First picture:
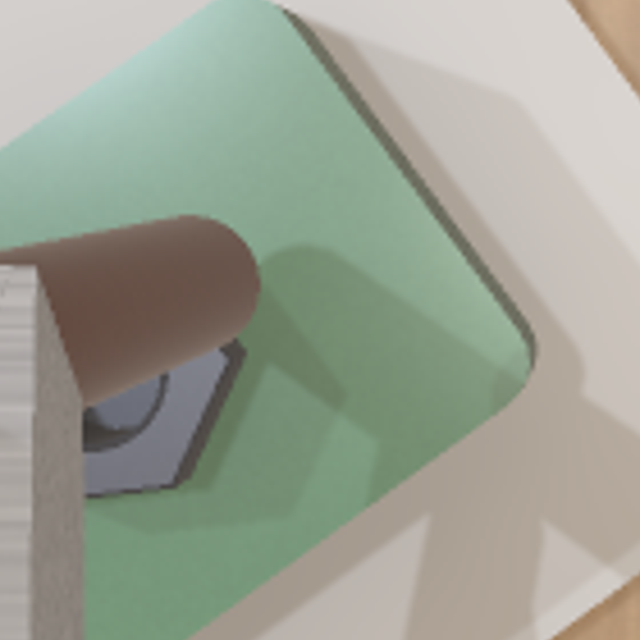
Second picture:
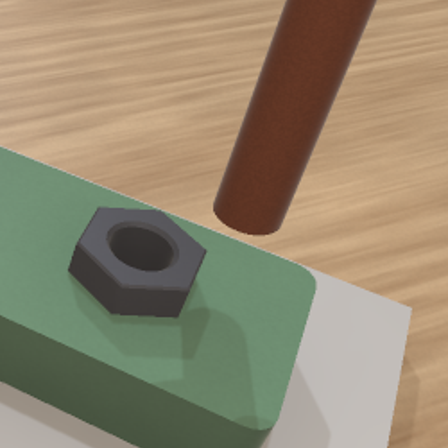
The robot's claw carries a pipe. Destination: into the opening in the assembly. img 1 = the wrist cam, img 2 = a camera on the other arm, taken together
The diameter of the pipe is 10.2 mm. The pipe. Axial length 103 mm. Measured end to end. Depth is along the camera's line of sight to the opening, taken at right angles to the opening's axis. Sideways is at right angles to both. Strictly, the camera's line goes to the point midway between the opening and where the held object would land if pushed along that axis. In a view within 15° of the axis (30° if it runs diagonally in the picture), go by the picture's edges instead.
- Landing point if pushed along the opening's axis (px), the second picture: (218, 275)
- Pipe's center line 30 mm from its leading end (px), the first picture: (76, 320)
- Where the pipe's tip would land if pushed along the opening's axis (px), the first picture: (220, 277)
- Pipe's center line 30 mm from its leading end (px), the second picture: (314, 40)
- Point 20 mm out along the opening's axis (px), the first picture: (23, 398)
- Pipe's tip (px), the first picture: (188, 284)
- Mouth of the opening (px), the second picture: (142, 245)
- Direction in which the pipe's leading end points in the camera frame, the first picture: [-0.08, -0.01, 1.00]
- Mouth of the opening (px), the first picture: (88, 375)
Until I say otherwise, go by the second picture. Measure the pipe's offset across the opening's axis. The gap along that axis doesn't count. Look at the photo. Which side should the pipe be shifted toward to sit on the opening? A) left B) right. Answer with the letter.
A
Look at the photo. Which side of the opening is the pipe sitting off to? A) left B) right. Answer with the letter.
B
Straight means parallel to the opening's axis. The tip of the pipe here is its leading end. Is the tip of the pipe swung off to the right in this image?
Yes.
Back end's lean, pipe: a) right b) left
b
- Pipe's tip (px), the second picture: (247, 213)
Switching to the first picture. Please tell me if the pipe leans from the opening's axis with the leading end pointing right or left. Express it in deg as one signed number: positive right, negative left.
2
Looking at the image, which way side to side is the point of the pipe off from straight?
Right
